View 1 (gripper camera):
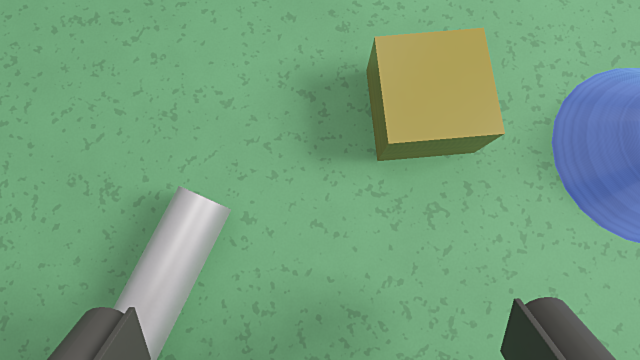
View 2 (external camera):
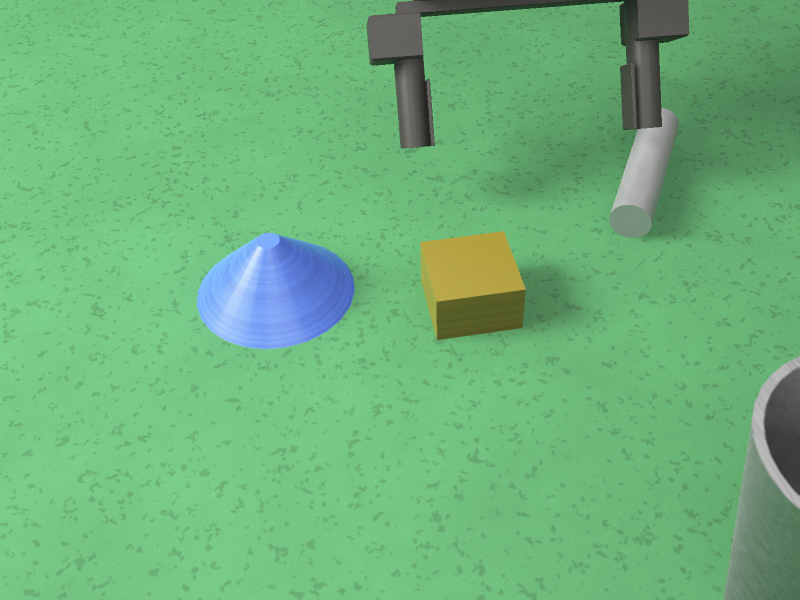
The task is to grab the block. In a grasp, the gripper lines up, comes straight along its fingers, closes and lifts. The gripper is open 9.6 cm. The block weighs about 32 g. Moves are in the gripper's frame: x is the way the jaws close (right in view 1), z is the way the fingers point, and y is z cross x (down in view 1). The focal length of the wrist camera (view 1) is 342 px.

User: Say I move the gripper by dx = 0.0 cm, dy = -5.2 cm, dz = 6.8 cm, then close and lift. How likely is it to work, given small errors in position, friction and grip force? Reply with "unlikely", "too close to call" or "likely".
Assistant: unlikely

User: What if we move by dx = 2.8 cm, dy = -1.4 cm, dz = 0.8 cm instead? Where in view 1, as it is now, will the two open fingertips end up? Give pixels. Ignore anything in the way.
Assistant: (248, 268) and (606, 260)

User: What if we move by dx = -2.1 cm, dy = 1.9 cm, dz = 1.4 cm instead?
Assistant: (114, 341) and (408, 335)

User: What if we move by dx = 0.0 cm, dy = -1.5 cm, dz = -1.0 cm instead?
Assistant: (107, 321) and (542, 311)

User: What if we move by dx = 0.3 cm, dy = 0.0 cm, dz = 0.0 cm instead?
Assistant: (154, 332) and (516, 324)
